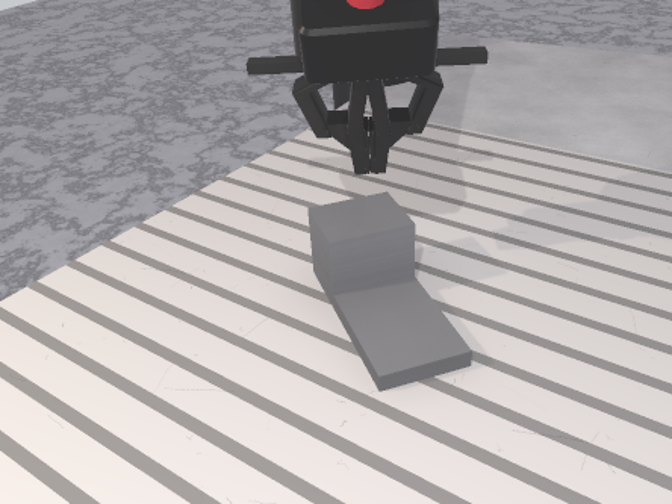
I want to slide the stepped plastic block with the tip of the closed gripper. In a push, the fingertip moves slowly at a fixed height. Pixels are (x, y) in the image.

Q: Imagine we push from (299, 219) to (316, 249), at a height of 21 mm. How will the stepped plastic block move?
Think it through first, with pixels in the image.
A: In the image, it goes mostly down.
The center of mass is at (371, 270). Projected to the push's height, it's at (370, 263).
The push's line passes left of the center of mass.
Pushing down, left of the center of mass, turns it counterclockwise.
Answer: It slides, and turns counterclockwise by about 5° (seen from above).
